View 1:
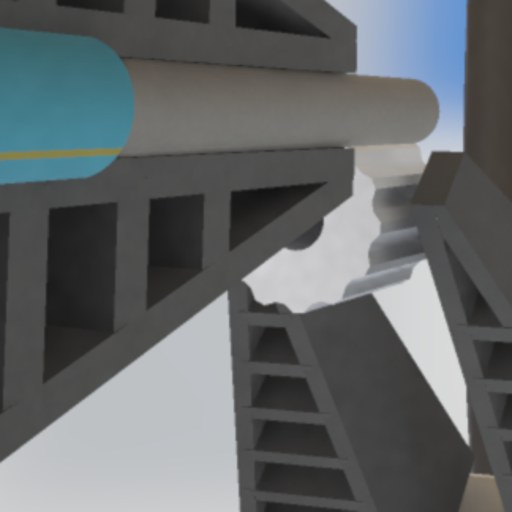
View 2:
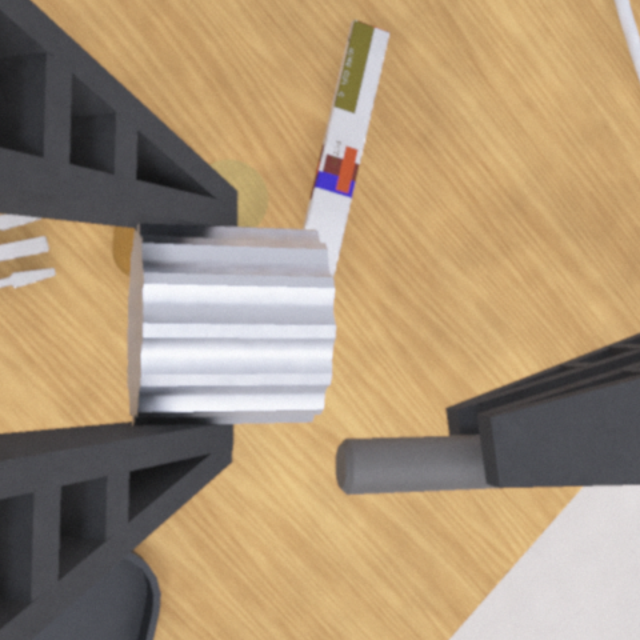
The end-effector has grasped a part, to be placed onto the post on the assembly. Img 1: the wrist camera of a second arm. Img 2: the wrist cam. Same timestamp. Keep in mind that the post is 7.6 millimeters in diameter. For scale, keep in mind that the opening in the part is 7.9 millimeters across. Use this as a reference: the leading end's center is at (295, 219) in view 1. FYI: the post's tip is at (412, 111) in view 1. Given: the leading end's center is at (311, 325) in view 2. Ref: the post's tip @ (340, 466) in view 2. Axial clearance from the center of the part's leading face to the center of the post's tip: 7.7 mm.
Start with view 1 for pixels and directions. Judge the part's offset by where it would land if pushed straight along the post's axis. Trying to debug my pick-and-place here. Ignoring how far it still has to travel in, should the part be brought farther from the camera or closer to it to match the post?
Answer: Closer

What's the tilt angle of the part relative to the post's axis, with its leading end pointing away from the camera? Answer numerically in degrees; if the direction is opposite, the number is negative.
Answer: 0

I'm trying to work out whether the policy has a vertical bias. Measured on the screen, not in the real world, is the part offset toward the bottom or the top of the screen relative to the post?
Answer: Bottom

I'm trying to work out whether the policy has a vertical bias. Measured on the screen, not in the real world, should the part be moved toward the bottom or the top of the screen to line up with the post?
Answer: Top
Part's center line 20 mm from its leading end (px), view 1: (365, 208)
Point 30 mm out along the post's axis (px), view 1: (499, 112)
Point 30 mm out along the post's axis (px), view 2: (110, 474)
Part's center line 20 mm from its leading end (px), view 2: (142, 323)
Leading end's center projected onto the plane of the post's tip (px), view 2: (371, 326)
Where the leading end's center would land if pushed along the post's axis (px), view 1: (264, 224)

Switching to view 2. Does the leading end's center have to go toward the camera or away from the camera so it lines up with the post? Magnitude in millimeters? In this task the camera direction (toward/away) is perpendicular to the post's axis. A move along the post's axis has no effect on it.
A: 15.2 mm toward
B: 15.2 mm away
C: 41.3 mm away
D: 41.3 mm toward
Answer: B
